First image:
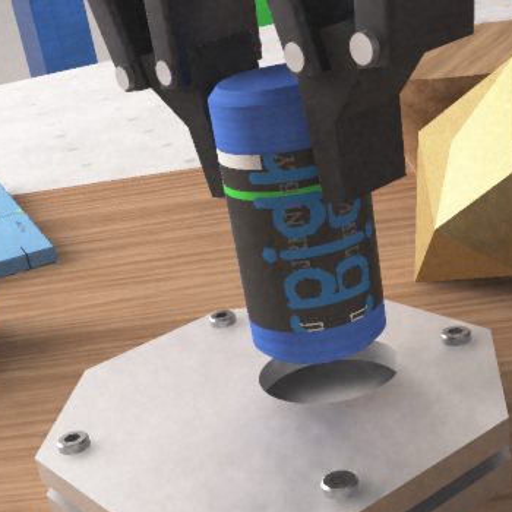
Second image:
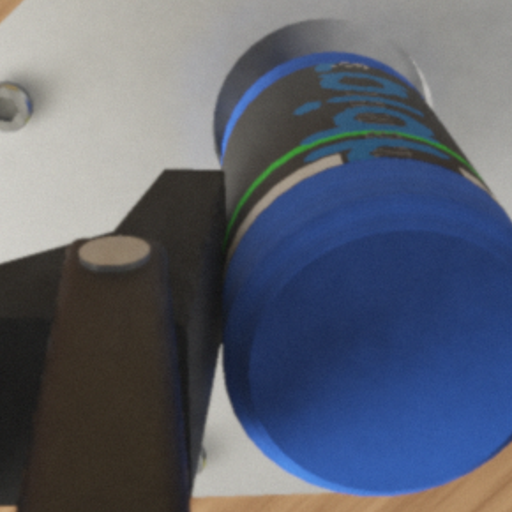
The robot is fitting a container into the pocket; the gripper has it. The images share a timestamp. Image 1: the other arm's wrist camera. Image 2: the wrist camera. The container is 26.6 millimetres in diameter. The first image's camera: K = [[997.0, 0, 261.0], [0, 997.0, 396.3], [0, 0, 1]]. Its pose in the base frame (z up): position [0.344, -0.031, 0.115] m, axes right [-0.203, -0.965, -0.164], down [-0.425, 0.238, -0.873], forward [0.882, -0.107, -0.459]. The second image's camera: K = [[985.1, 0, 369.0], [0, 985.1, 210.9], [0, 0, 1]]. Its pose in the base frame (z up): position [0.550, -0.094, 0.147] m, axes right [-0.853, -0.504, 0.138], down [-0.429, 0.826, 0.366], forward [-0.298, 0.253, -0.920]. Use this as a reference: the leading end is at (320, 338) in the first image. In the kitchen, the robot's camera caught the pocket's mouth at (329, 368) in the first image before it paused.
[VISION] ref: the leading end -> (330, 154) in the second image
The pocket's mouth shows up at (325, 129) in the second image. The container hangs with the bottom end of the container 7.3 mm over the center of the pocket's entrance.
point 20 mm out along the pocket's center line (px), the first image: (315, 276)
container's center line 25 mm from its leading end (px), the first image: (302, 217)
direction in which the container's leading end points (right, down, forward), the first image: [0.17, 0.87, 0.46]
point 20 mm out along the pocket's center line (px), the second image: (342, 182)
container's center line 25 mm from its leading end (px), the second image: (356, 233)
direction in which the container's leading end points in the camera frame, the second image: [-0.14, -0.37, 0.92]
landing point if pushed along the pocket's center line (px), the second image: (325, 137)
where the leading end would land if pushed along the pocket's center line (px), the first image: (325, 370)
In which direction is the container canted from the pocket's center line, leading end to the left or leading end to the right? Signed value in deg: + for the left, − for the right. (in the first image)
0
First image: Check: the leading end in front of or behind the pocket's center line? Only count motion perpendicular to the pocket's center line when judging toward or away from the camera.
in front
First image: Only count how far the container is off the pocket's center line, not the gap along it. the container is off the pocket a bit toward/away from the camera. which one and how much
toward, 1 mm
